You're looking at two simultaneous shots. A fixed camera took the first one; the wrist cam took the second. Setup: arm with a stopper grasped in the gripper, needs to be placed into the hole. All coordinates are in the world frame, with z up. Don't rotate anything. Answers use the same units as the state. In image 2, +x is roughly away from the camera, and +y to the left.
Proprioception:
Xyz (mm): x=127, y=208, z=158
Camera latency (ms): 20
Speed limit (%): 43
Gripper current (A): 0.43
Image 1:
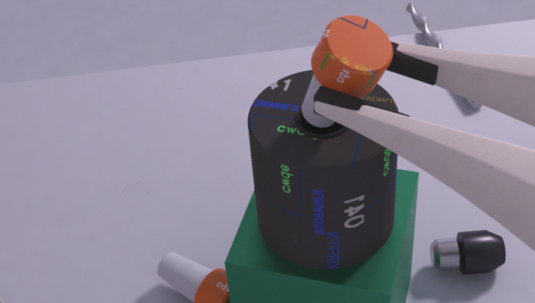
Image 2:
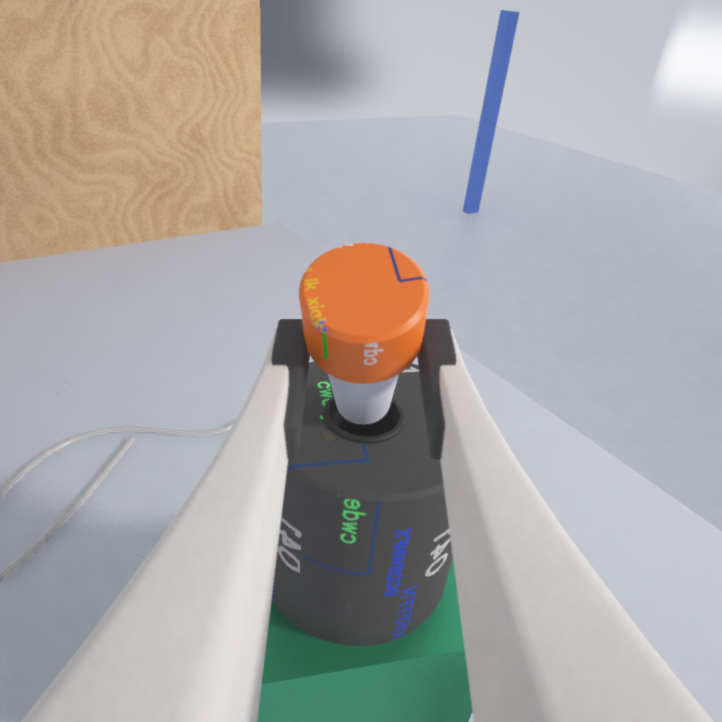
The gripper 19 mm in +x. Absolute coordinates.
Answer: x=146, y=208, z=158

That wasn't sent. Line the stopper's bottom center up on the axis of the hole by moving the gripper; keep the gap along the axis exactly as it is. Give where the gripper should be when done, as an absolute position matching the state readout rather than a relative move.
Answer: x=126, y=207, z=158
